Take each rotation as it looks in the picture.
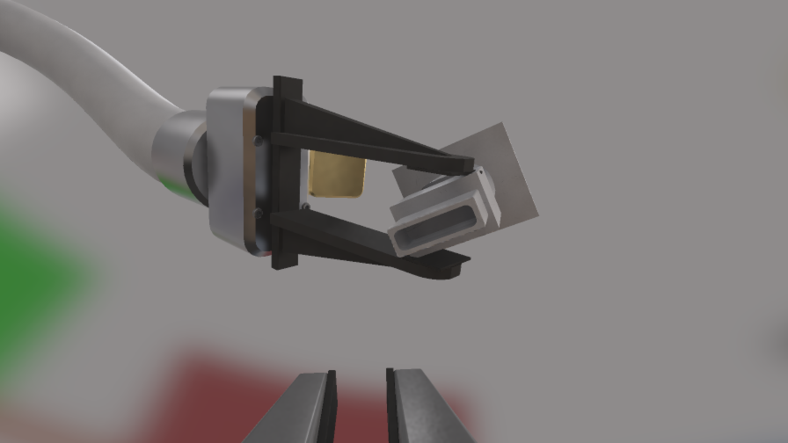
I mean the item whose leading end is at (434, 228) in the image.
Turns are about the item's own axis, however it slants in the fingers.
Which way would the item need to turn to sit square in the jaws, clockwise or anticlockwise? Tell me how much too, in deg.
Clockwise, 29 degrees
